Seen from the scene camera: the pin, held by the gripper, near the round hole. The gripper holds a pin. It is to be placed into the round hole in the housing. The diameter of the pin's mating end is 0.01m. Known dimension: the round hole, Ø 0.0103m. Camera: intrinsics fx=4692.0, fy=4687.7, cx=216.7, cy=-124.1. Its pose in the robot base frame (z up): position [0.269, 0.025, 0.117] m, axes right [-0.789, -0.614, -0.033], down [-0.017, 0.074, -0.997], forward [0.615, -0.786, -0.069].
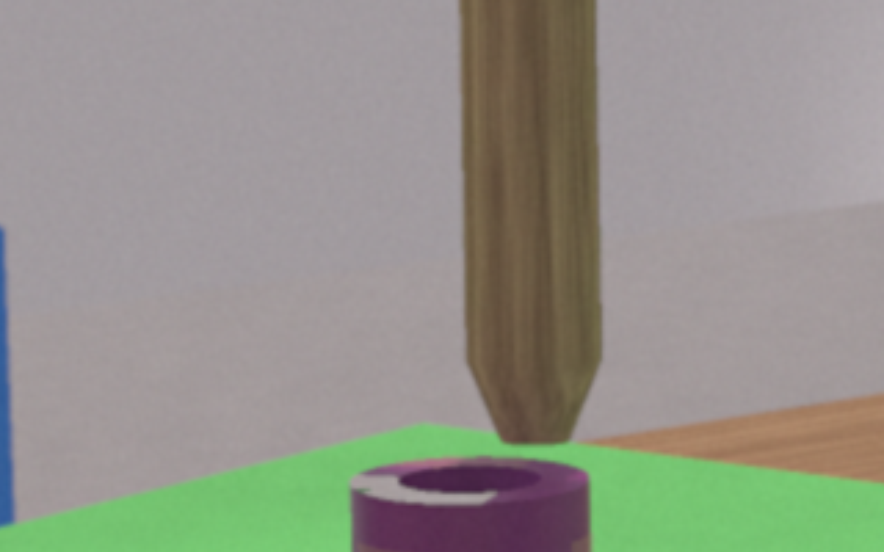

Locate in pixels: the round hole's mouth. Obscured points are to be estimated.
(469, 479)

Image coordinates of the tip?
(535, 441)

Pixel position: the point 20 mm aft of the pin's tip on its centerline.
(530, 167)

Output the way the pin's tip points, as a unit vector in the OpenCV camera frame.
[0.02, 1.00, 0.01]

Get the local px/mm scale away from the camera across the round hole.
2.8

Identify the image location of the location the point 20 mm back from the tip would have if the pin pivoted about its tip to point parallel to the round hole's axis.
(527, 169)

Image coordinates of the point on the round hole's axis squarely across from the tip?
(469, 463)

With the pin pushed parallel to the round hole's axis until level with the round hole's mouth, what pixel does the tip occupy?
(535, 457)

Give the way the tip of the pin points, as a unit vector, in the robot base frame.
[-0.03, 0.06, -1.00]

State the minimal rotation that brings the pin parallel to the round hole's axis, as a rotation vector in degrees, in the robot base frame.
[-3, -1, 0]

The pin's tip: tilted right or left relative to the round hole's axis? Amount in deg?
0.6° left

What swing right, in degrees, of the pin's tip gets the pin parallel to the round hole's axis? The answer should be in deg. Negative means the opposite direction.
+0.6

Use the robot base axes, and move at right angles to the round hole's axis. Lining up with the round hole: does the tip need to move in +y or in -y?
+y

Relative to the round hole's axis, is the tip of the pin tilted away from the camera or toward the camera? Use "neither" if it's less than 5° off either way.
neither

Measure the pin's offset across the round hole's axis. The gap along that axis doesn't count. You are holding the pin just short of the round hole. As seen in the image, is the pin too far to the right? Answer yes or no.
Yes

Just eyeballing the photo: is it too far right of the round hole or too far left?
It's too far right.

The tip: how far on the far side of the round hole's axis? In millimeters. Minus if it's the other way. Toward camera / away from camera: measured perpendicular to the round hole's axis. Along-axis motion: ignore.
+8

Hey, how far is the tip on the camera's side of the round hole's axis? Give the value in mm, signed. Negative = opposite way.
-8
